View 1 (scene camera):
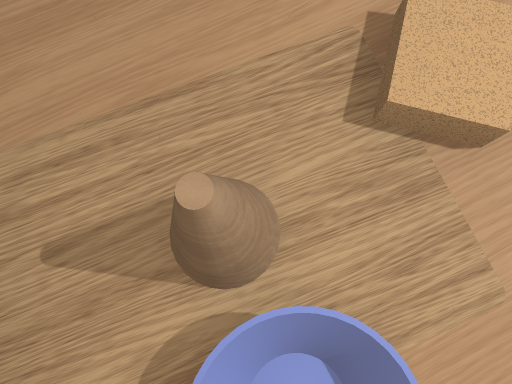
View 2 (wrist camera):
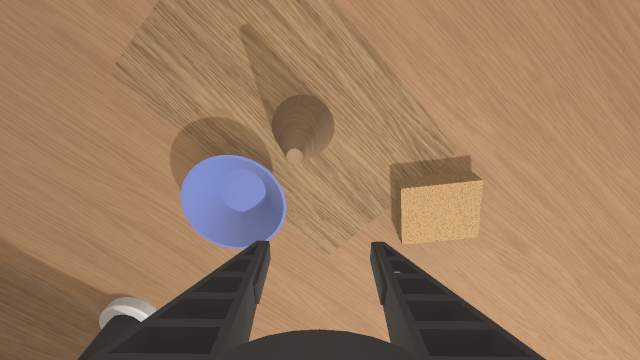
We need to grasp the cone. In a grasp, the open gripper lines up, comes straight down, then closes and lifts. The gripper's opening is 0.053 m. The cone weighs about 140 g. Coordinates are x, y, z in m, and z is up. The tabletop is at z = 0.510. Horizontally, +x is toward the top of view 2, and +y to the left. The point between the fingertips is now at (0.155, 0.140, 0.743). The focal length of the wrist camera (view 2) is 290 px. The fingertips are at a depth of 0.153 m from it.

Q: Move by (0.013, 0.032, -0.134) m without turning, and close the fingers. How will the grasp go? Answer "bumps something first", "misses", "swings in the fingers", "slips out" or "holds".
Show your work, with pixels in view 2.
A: Open fingertips: (258, 152) and (315, 152)
Their height above the table: 0.099 m
Way in: clear.
The fingers overlap it by 0.022 m from their tips.
Width at the pads: 0.024 m
Once gripped, the pads press on it about 15° from head-on.
Weight: about 140 g
Center of mass: (301, 133), 0.004 m horizontally from the middle of where it's gripped
The pads can hold that.
Answer: holds
